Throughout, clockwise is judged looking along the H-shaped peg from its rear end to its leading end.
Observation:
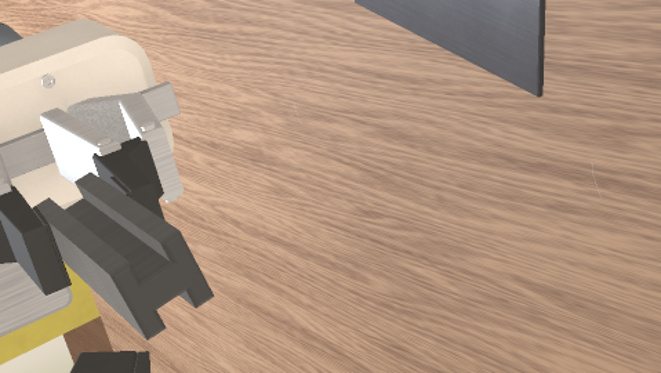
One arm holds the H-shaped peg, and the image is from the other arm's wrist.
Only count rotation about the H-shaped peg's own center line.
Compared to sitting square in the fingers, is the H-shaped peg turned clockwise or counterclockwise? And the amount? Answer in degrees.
9 deg clockwise
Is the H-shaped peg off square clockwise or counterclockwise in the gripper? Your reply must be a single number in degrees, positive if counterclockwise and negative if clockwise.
-9
